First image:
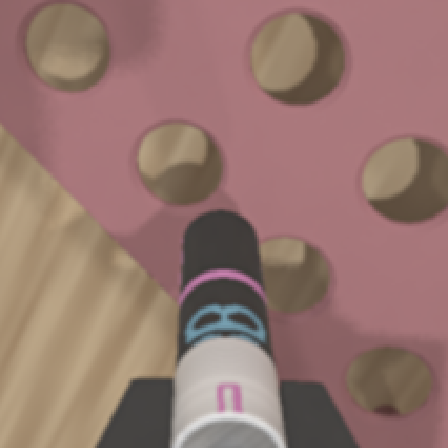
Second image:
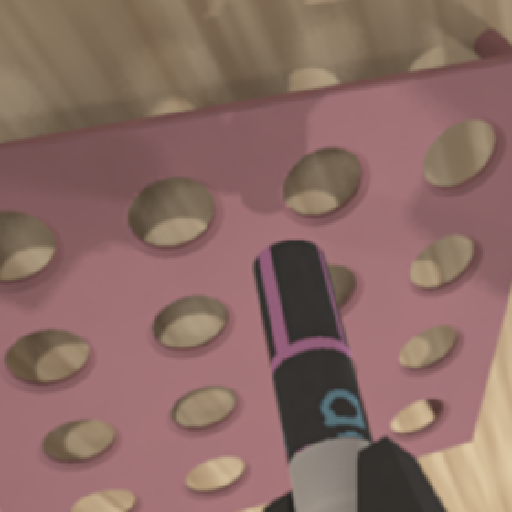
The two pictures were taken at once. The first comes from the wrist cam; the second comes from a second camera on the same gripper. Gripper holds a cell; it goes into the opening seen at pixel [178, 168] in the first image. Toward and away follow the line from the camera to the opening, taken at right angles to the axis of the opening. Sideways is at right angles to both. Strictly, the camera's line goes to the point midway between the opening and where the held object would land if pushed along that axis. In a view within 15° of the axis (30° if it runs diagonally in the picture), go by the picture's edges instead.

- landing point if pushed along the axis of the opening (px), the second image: (264, 210)
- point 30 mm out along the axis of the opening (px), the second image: (403, 319)
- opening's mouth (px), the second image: (325, 187)
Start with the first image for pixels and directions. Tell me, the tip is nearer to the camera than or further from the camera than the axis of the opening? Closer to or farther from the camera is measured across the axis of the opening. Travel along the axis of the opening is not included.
further
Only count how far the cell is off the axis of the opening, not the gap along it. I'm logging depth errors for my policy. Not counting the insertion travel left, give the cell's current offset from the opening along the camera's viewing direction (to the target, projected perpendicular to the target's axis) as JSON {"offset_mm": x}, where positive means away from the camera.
{"offset_mm": 1.8}
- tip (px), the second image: (288, 262)
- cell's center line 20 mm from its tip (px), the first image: (223, 321)
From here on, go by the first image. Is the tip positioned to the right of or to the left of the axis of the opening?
right
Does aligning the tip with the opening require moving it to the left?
yes
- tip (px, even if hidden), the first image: (220, 243)
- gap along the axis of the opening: 12.7 mm
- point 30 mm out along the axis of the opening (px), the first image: (126, 254)
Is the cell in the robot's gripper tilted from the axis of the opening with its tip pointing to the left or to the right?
left
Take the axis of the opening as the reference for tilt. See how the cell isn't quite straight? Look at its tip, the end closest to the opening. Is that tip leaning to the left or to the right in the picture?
Left
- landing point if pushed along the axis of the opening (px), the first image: (233, 208)
